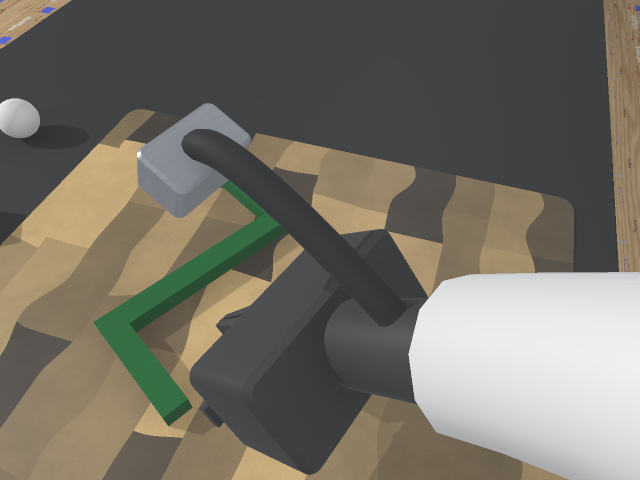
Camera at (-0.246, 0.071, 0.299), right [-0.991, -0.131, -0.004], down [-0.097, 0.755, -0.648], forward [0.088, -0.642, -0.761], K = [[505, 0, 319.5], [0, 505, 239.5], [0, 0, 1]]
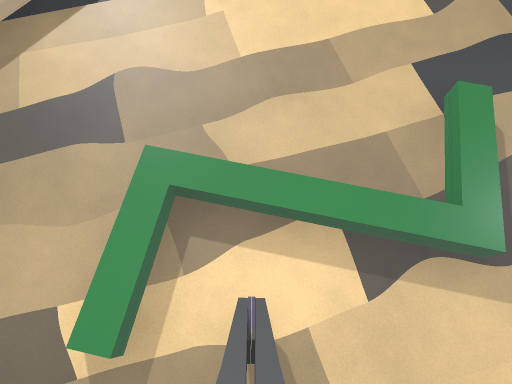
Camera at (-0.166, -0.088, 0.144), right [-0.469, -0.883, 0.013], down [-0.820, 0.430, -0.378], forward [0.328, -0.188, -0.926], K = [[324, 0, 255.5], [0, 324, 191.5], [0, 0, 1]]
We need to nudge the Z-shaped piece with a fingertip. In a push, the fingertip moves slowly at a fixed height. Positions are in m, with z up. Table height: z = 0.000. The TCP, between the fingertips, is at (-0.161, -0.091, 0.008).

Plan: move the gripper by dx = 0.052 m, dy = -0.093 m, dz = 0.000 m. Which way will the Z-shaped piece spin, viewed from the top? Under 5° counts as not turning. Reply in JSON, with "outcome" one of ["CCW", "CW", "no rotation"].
{"outcome": "no rotation"}

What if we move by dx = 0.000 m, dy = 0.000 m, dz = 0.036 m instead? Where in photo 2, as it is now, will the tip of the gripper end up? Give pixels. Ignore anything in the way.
(251, 302)
